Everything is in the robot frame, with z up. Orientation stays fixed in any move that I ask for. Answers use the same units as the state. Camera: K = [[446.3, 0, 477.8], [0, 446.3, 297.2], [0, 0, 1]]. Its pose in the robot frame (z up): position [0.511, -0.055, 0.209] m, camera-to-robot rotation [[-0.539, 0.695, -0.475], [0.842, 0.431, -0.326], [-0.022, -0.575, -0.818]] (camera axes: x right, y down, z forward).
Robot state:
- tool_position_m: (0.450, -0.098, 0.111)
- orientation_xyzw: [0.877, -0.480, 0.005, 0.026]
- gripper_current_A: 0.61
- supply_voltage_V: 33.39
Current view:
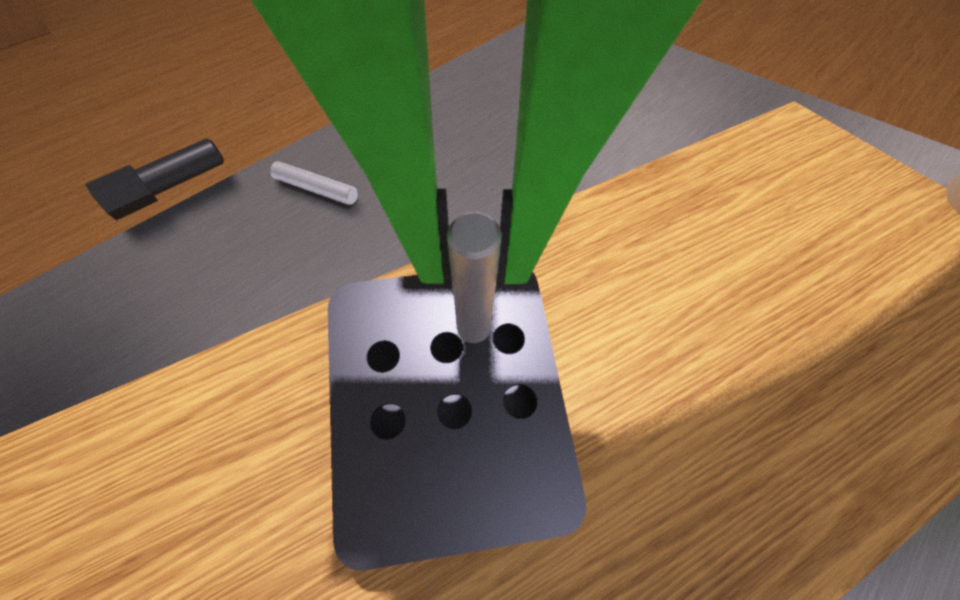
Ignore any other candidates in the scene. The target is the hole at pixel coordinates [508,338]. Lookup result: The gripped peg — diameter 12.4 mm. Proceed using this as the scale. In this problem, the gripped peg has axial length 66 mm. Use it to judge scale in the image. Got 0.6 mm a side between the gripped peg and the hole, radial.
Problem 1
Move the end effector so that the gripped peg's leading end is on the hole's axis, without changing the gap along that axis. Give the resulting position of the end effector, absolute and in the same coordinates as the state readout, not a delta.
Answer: (0.440, -0.087, 0.111)
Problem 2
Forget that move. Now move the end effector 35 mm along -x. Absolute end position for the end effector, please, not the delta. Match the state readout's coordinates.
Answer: (0.415, -0.098, 0.111)
